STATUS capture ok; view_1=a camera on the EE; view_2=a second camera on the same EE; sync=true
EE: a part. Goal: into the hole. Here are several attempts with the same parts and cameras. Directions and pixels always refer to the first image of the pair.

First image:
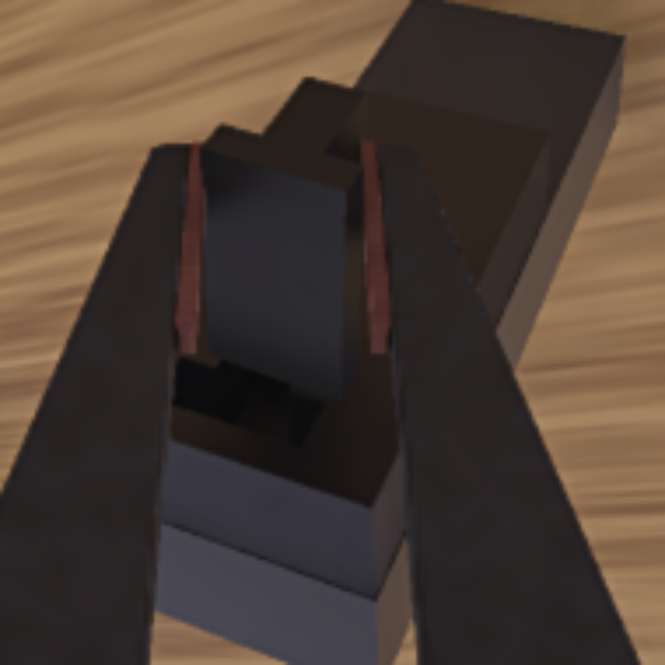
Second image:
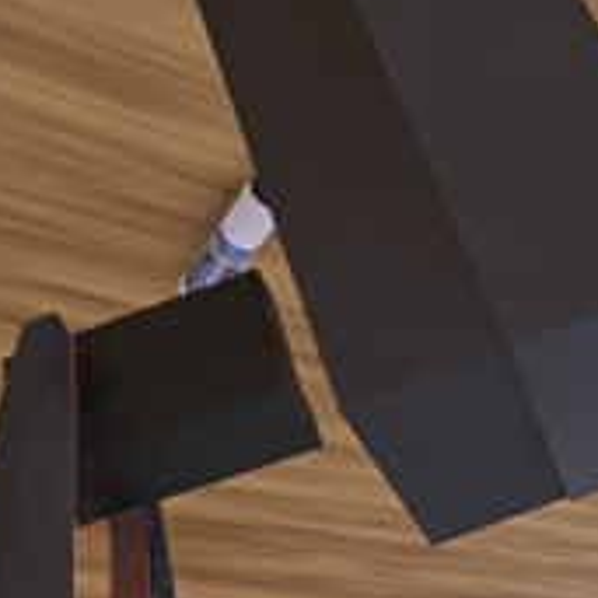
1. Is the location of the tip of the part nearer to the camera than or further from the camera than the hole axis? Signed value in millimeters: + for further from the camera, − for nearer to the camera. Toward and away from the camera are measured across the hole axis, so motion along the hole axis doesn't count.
+0.3
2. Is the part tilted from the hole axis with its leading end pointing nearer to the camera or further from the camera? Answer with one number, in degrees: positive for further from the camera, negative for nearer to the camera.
-1

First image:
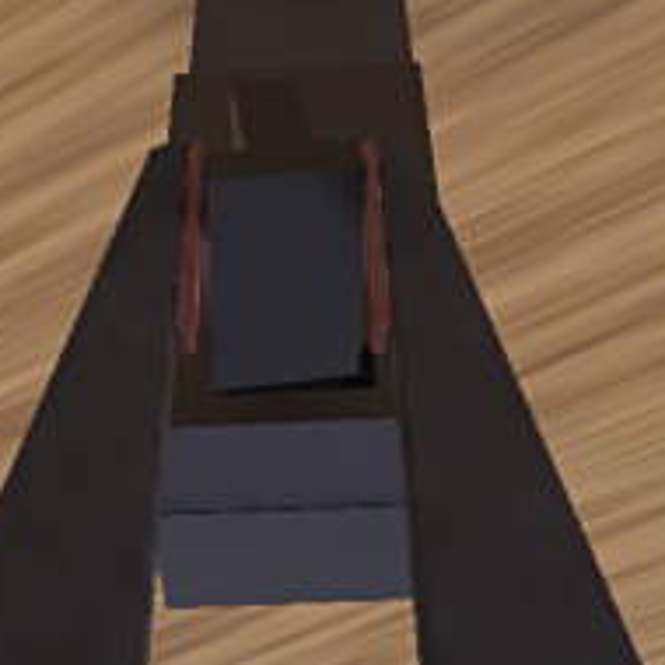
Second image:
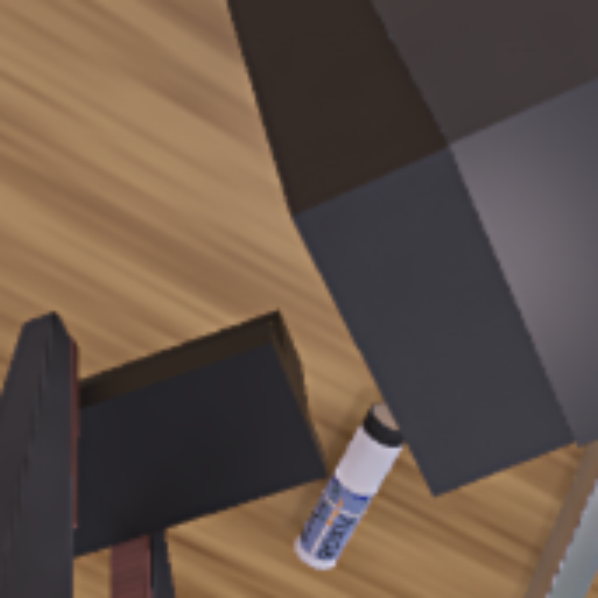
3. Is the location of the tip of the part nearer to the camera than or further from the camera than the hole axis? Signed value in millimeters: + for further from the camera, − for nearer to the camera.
-7.1
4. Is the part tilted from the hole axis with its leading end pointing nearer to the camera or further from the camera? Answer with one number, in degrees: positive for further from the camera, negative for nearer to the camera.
-2

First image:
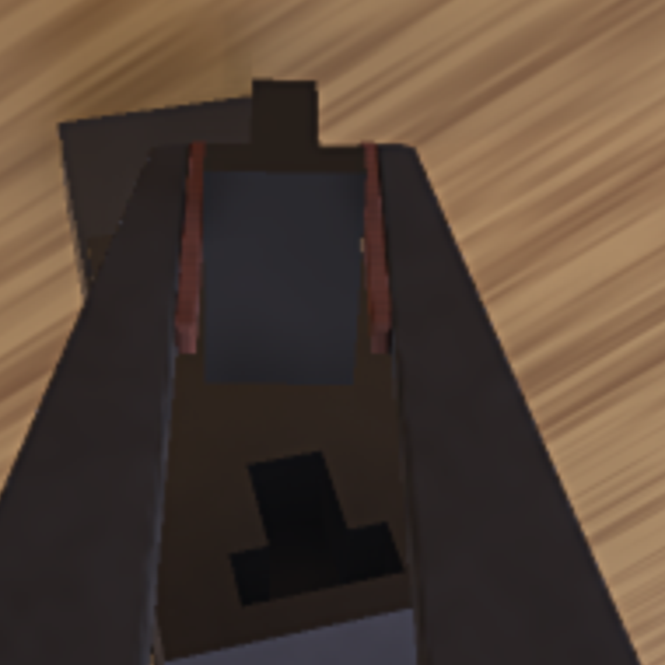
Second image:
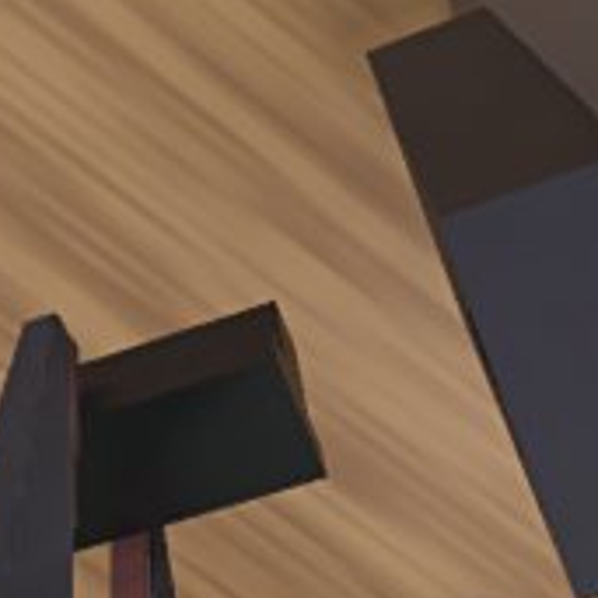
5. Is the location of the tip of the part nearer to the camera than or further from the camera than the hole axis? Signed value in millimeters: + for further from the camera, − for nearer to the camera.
+13.3
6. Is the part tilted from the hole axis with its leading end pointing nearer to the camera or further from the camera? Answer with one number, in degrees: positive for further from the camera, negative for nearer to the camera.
-1

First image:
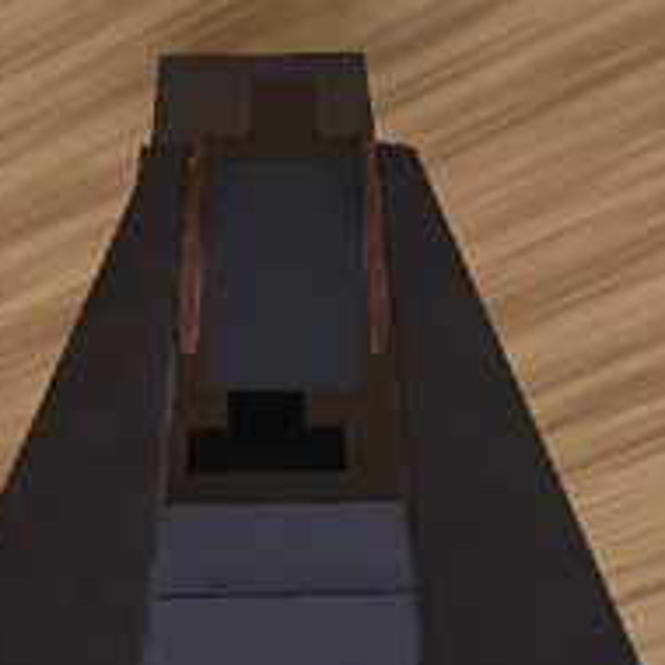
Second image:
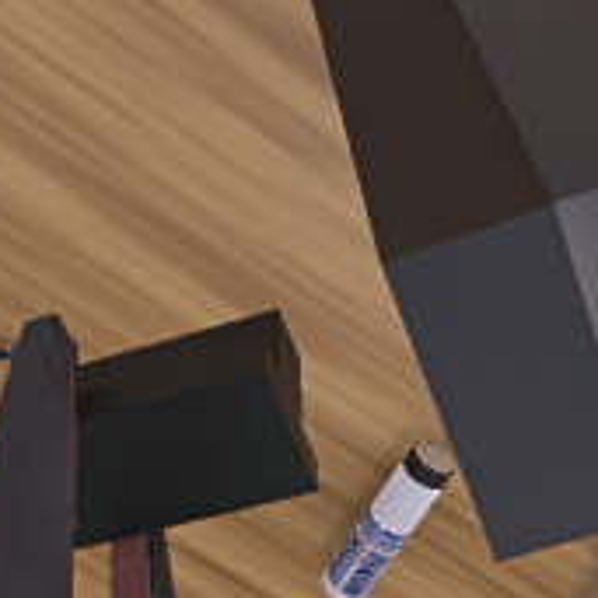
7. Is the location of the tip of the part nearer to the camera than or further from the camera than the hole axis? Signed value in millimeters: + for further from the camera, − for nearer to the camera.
-2.1
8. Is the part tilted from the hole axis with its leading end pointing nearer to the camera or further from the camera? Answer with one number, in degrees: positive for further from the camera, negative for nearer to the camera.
-4

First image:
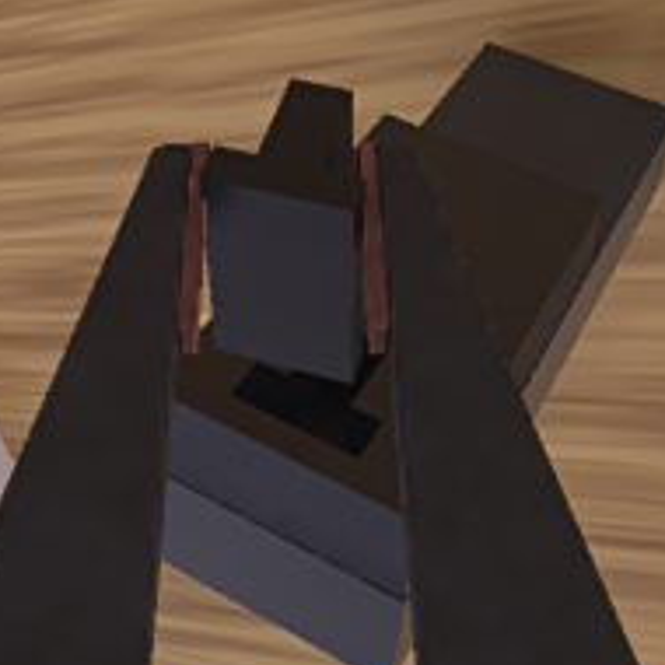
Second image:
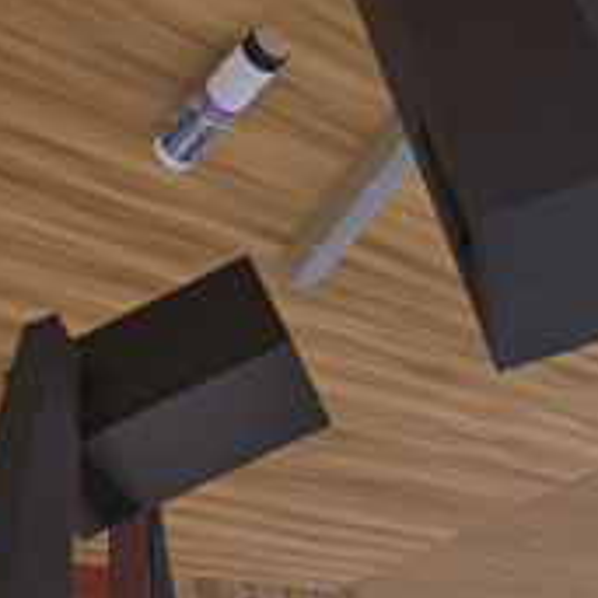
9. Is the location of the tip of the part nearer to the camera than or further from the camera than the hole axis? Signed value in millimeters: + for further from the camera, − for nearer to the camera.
-9.0
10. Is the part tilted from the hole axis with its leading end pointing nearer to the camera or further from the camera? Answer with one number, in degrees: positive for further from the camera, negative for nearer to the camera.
+8
